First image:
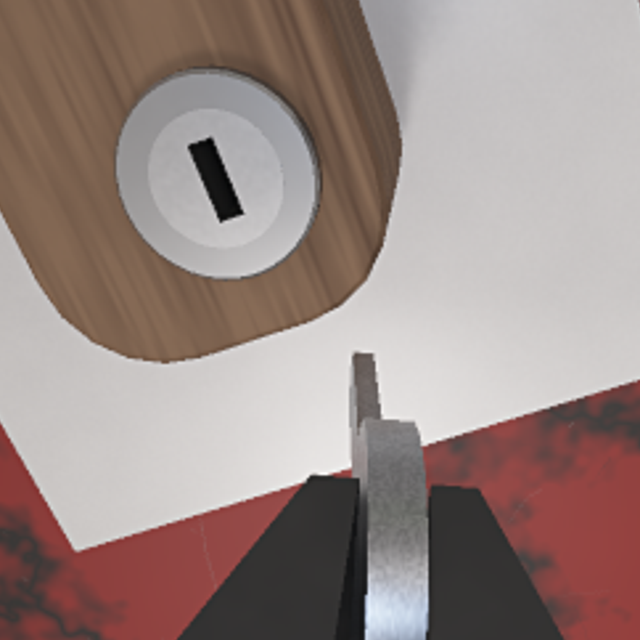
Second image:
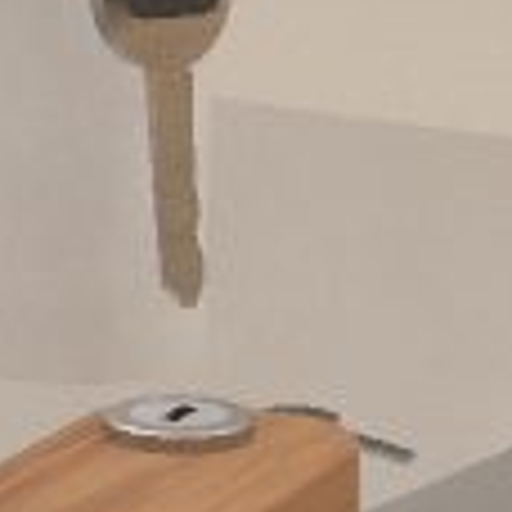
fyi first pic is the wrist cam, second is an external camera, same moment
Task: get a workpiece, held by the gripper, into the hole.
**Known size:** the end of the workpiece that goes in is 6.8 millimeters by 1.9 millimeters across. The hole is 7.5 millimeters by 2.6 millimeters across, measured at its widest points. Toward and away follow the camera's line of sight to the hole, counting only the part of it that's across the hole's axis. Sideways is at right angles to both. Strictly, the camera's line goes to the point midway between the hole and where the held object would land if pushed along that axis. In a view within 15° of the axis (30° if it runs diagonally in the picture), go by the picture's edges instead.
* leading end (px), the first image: [360, 377]
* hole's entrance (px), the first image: [216, 180]
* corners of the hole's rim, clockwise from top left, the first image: [186, 145], [212, 136], [244, 214], [220, 222]
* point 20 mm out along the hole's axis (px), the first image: [166, 229]
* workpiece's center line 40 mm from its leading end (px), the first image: [377, 590]
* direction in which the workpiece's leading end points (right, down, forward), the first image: [-0.11, -0.44, 0.89]
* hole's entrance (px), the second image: [179, 413]
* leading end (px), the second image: [186, 305]
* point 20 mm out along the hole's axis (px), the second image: [182, 260]
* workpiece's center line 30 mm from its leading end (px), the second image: [169, 83]
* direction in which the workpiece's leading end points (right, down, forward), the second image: [0.08, 0.99, 0.14]
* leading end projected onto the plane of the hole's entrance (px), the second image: [185, 372]
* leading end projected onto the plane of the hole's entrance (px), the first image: [367, 345]
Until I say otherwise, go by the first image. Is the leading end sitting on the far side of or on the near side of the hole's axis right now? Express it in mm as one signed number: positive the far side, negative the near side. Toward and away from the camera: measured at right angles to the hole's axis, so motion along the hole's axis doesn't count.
7.6
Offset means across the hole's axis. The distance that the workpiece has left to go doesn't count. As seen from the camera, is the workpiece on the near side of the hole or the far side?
far
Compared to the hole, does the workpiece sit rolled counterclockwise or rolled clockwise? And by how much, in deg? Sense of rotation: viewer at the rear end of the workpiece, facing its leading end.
clockwise, 24°
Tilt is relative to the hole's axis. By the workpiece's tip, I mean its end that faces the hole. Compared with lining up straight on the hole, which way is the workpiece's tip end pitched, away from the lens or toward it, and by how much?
Away from the lens, 5°
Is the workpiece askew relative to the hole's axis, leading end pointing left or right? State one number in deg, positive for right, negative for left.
-4
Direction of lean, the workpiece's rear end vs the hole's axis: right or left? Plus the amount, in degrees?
right, 4°
